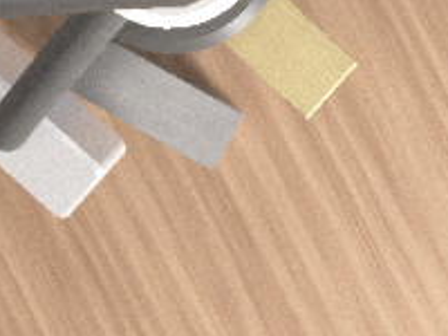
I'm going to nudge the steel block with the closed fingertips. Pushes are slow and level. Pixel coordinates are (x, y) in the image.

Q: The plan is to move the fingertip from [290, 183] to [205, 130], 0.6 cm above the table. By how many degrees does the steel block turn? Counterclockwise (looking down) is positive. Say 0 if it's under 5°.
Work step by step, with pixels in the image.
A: In the image, it goes mostly left.
The center of mass is at [151, 97].
The push's line passes through the center of mass.
Pushing left, through the center of mass, slides it with almost no turn.
Answer: 0
